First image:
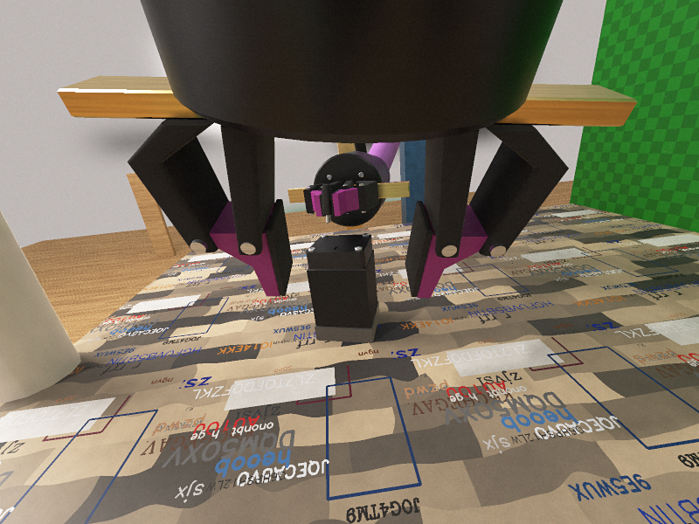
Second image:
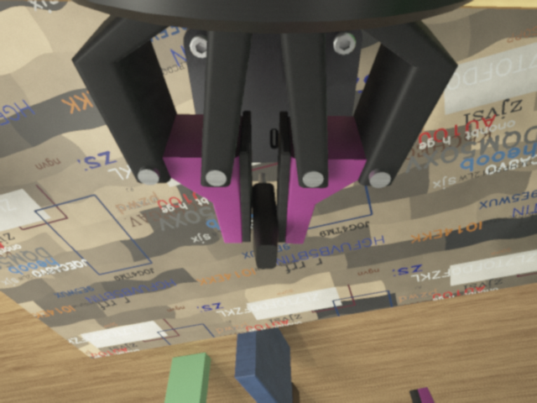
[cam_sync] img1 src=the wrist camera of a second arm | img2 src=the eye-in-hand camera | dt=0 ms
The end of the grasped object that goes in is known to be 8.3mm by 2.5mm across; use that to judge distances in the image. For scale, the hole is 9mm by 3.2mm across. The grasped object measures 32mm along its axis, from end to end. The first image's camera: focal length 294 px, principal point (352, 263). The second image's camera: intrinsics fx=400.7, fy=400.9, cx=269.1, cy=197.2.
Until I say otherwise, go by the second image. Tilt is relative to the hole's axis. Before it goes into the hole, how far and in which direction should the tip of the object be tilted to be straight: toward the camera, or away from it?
4.5° toward the camera
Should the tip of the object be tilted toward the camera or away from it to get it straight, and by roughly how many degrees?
Toward the camera, 4.5°
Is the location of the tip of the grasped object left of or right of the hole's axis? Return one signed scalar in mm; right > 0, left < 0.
-4
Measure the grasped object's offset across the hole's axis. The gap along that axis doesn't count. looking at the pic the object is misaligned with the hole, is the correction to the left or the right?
to the right
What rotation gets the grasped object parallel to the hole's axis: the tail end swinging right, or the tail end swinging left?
left
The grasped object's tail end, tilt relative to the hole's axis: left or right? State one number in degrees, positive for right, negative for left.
2.6
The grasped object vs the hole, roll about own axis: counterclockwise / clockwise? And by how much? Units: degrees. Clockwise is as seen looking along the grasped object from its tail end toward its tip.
clockwise, 2.3°
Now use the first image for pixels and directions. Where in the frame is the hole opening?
(336, 248)
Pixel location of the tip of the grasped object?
(328, 222)
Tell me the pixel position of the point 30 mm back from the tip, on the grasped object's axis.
(326, 186)
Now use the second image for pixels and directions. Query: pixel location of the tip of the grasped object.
(262, 183)
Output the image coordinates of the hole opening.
(274, 138)
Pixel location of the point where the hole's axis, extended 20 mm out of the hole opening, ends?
(274, 174)
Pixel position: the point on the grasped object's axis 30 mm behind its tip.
(266, 252)
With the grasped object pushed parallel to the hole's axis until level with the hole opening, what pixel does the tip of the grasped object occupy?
(263, 139)
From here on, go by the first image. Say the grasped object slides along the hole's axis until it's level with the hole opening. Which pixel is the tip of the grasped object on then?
(332, 248)
